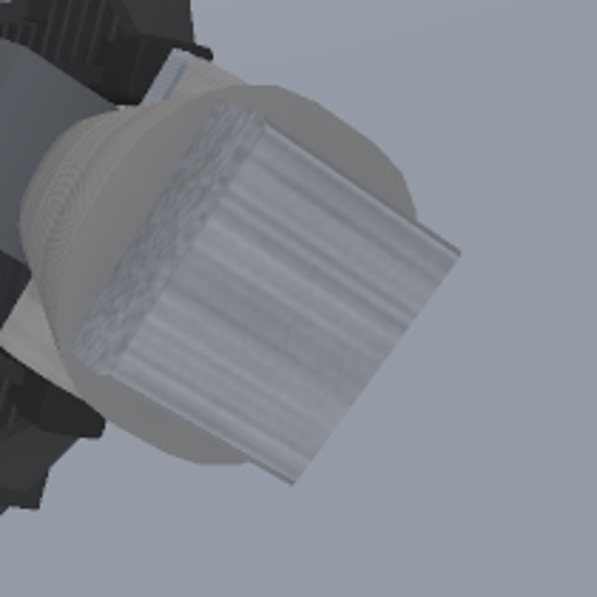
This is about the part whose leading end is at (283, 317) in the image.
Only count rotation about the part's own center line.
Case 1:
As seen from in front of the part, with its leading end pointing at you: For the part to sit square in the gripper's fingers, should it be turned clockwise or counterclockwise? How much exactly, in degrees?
counterclockwise, 17°

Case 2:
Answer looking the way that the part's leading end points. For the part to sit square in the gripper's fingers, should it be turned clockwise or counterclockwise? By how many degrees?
clockwise, 17°

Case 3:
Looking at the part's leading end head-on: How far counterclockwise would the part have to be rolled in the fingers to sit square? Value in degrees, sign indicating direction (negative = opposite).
17
